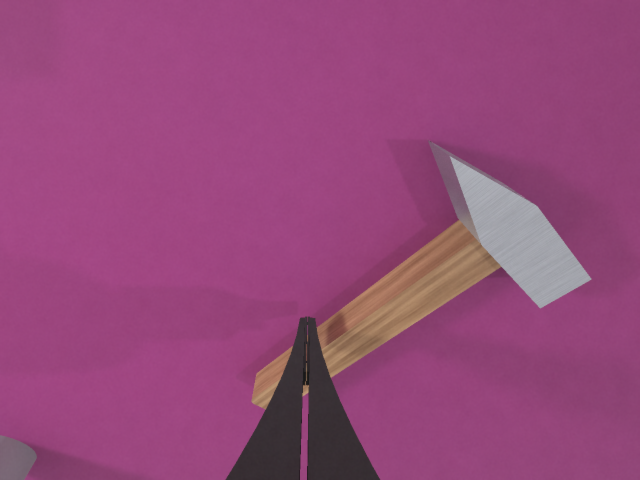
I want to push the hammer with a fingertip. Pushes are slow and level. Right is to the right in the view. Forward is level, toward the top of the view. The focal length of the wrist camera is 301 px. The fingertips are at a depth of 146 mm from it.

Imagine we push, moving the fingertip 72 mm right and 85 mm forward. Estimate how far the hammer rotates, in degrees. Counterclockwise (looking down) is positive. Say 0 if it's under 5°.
-30

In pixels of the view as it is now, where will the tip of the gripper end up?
(514, 143)
